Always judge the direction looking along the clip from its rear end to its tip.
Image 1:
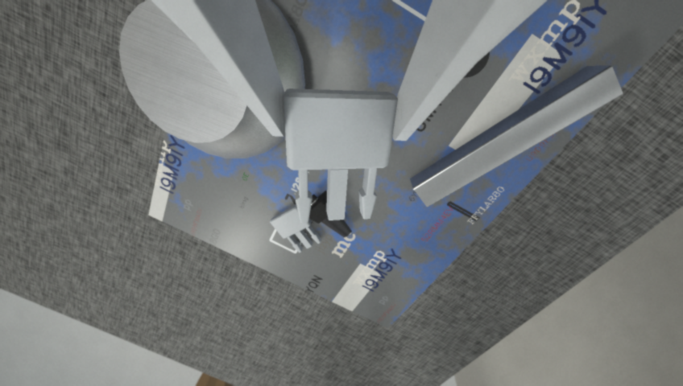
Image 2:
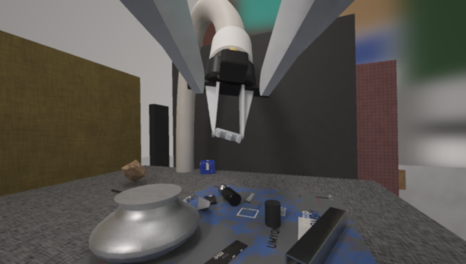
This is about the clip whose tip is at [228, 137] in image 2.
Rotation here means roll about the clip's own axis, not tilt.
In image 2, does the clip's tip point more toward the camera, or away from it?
Toward

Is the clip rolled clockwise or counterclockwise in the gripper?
Counterclockwise
